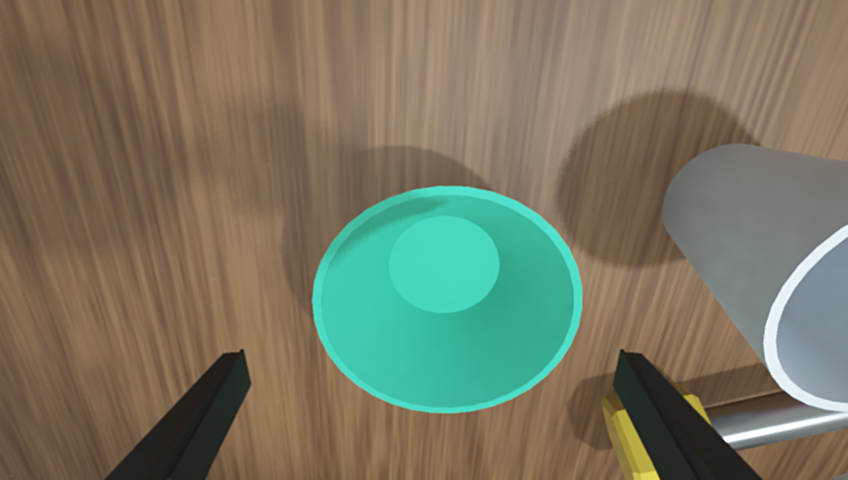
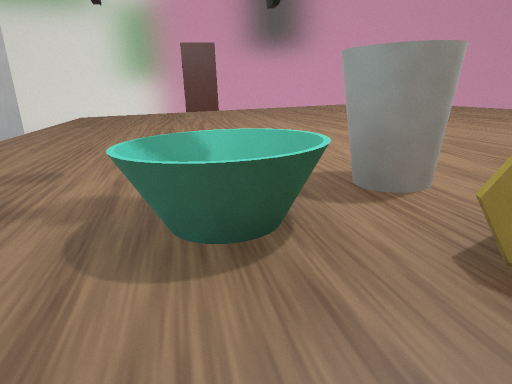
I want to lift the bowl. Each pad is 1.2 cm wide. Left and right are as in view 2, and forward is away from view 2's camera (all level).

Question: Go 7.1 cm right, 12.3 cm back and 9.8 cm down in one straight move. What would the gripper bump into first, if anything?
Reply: Nothing
